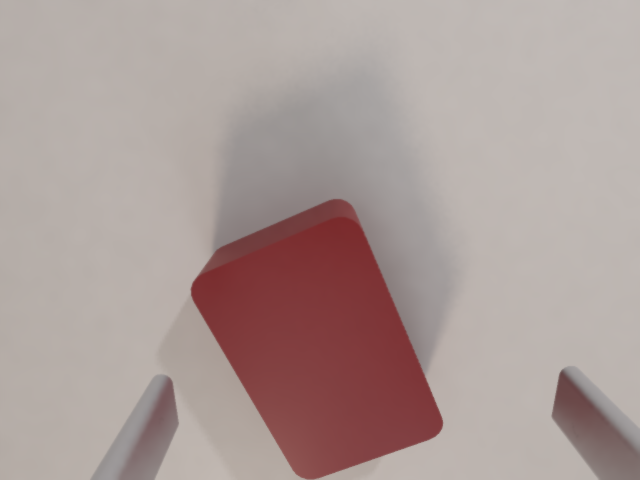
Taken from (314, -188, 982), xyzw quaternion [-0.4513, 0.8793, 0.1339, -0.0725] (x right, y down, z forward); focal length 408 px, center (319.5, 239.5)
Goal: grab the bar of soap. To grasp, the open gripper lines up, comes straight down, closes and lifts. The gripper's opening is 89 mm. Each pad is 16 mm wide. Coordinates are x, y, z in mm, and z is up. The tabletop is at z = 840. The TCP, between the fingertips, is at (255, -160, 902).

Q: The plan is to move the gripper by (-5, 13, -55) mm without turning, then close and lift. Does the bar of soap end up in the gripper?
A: Yes.

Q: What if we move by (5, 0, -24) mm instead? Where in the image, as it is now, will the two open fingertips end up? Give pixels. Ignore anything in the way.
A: (192, 333) and (500, 326)

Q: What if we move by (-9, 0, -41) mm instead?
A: (234, 336) and (498, 331)

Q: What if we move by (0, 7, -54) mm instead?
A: (211, 310) and (455, 305)

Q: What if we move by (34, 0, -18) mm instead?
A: (111, 264) and (456, 257)

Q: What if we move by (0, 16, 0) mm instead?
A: (127, 433) and (494, 425)
